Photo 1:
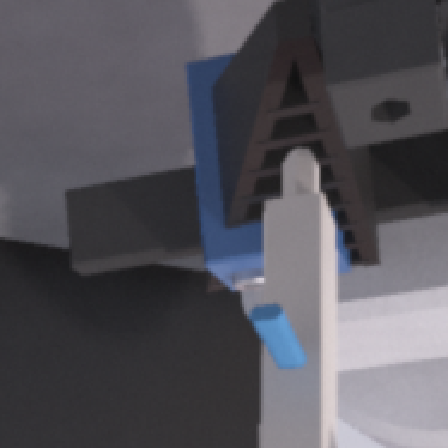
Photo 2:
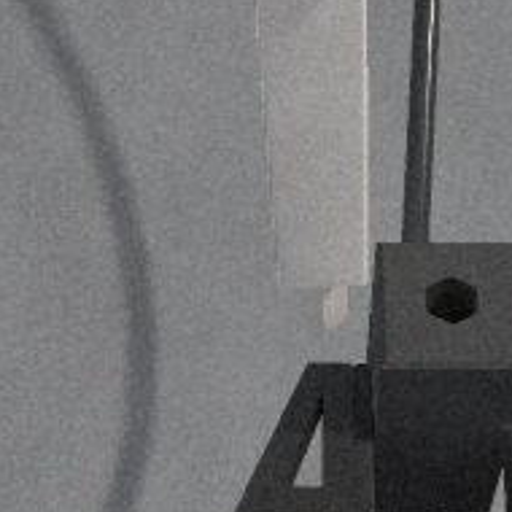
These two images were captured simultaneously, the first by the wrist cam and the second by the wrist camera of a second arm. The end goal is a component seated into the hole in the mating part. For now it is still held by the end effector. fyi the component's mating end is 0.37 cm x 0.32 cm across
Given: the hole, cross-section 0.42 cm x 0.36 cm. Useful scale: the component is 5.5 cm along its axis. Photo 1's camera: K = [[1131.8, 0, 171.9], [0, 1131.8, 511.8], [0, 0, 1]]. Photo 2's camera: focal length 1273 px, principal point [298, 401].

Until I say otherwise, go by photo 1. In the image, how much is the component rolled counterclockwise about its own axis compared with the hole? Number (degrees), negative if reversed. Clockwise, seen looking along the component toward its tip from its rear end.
1.8
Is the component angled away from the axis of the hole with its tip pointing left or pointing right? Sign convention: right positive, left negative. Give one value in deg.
3.2
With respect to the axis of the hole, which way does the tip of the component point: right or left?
right
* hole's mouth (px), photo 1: [390, 111]
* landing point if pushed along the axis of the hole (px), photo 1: [300, 143]
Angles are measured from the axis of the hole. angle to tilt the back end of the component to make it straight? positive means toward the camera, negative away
-5.9°
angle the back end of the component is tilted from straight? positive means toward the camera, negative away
+5.9°
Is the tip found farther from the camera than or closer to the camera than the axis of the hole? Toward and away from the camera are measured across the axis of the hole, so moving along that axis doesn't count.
farther
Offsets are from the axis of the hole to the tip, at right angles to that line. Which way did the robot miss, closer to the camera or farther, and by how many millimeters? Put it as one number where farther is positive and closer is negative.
+3.5 mm
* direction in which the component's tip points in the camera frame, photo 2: [0.04, 0.60, 0.80]
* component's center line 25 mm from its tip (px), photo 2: [310, 6]
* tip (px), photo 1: [300, 154]
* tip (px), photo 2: [323, 319]
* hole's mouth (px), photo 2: [451, 300]
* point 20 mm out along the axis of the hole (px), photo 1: [407, 311]
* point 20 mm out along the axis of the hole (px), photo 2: [488, 92]
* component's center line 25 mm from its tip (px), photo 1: [299, 389]
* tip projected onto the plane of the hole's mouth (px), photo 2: [323, 329]
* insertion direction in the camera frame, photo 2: [0.00, 0.51, 0.86]
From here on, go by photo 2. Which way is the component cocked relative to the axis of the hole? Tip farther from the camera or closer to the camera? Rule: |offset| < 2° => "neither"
closer
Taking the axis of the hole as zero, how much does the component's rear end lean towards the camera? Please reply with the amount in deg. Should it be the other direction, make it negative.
-5.9
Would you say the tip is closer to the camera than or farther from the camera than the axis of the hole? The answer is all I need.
closer
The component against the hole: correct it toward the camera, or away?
away
